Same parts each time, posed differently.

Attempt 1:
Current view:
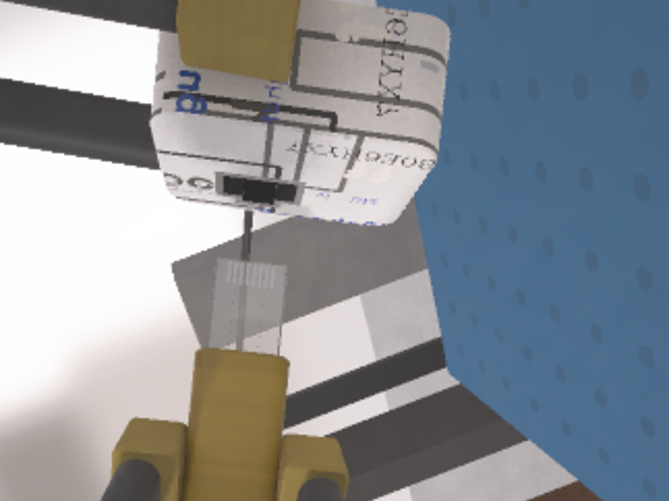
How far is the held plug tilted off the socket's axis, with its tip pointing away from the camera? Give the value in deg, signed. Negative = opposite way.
0

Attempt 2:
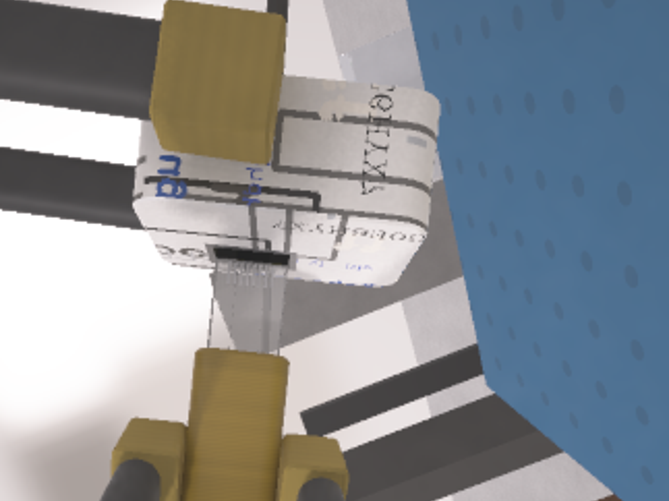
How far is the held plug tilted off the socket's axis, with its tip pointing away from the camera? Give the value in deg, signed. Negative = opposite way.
0

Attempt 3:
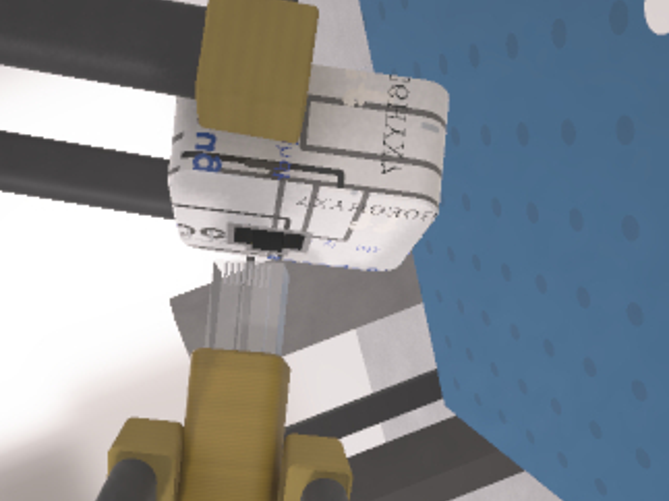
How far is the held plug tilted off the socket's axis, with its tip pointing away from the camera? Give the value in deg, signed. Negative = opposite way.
-3

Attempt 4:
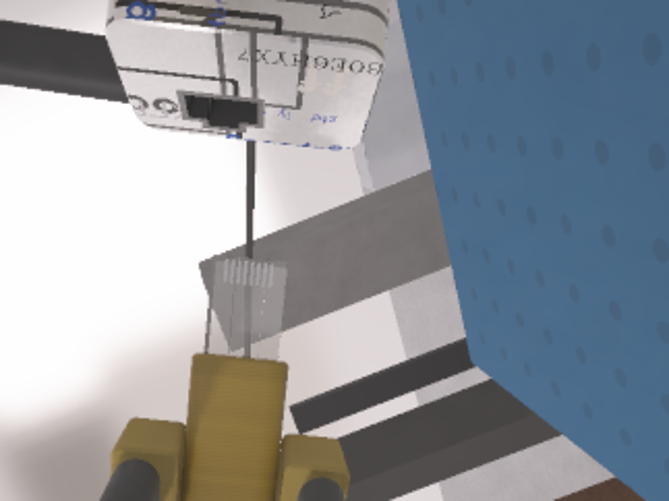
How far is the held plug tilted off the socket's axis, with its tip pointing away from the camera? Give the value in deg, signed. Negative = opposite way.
-8

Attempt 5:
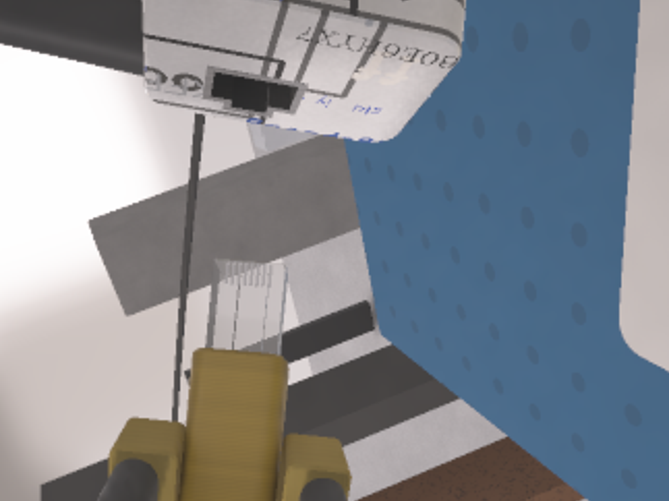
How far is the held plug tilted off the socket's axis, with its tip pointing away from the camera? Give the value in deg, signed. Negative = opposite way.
+2

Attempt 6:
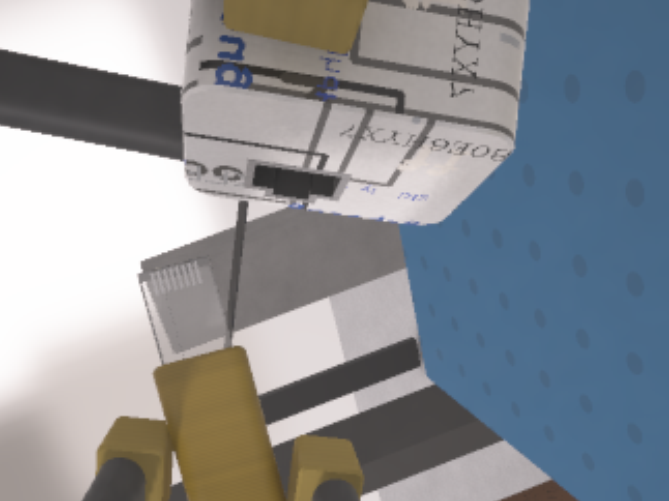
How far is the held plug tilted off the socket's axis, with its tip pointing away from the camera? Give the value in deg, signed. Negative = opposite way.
-2

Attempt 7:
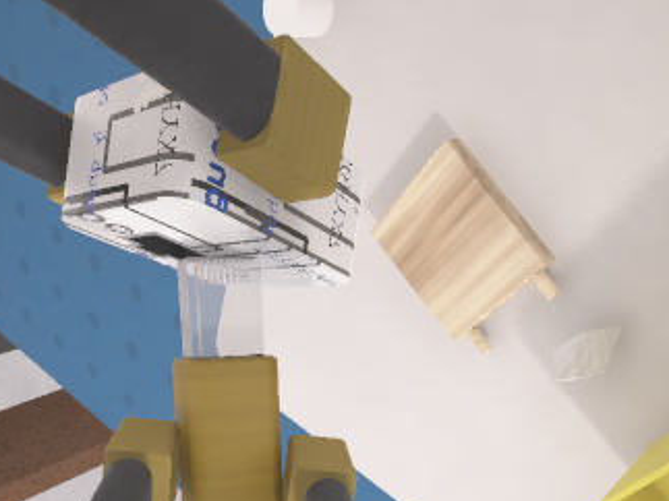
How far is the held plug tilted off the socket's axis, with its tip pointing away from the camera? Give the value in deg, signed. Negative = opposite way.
-7

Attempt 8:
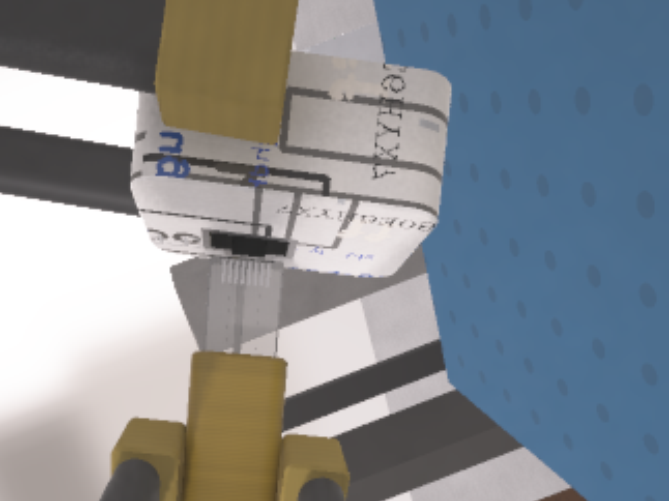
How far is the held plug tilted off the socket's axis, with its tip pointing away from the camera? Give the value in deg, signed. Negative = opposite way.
-4
